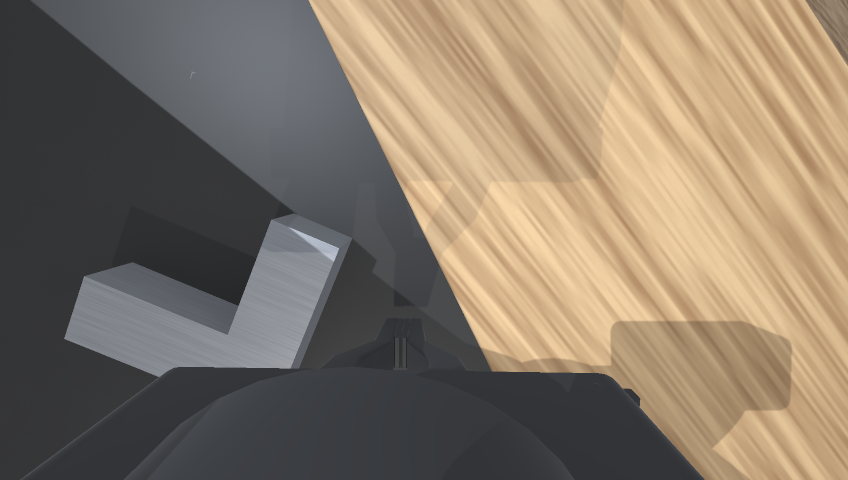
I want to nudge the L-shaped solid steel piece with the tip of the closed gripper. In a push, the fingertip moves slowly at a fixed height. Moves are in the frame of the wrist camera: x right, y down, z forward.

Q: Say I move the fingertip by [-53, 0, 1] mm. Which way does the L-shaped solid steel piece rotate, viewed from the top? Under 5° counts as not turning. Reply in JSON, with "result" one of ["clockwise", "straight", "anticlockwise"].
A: {"result": "straight"}

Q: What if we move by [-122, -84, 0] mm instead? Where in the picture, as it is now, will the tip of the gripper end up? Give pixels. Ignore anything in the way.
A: [95, 120]

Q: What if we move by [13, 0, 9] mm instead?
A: [436, 327]
